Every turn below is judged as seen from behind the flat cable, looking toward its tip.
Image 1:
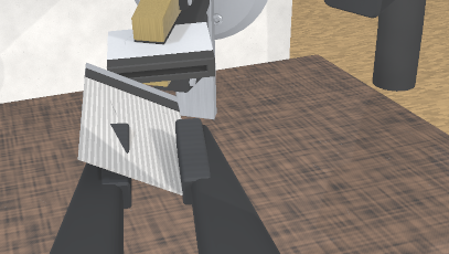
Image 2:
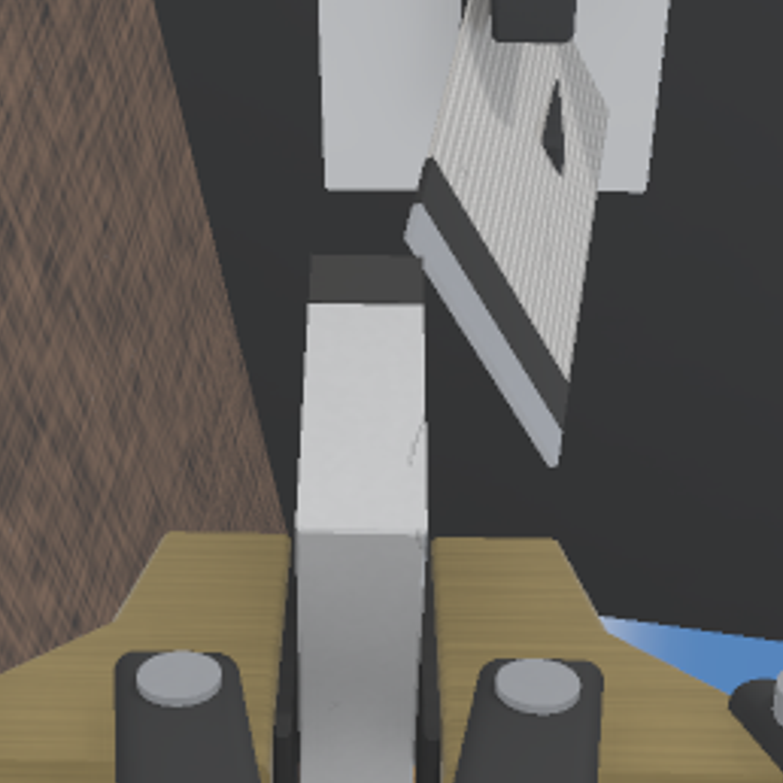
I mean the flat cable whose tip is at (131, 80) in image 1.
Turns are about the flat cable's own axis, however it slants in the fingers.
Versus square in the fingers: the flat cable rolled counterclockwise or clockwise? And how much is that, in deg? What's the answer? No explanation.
Clockwise, 27°

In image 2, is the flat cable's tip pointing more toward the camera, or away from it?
Toward
